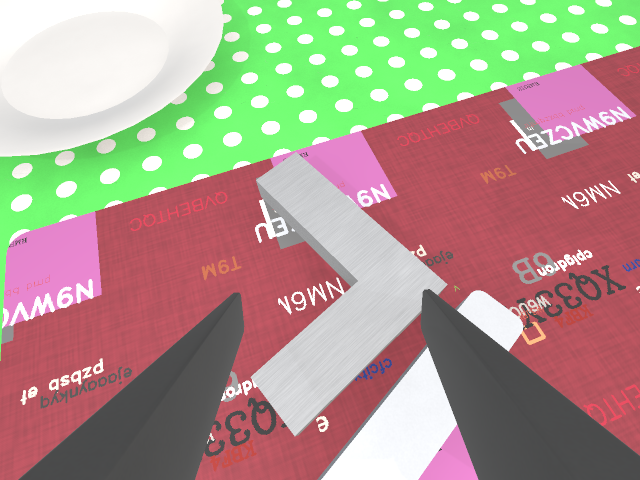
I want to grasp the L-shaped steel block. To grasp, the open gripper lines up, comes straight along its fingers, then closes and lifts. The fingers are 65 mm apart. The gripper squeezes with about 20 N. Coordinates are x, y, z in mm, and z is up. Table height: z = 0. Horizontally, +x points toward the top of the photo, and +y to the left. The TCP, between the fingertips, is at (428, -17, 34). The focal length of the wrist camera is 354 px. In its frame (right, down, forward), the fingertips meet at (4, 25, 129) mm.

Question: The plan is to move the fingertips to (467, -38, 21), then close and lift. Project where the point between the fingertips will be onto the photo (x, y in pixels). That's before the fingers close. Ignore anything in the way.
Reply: (377, 231)

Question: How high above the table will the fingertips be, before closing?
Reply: 21 mm

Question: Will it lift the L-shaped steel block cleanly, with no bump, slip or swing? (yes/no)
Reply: no

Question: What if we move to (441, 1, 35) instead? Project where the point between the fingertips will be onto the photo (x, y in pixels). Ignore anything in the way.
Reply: (284, 276)

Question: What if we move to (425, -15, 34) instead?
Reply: (327, 318)

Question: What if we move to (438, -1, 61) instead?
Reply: (280, 252)

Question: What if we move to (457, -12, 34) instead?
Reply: (317, 239)

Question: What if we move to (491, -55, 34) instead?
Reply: (415, 169)

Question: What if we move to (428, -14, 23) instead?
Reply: (324, 317)
